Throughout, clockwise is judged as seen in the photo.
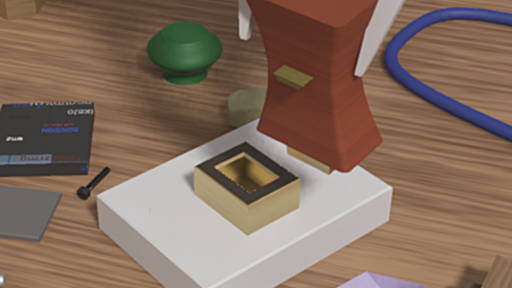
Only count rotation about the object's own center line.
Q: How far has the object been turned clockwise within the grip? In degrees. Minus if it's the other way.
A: 16.9
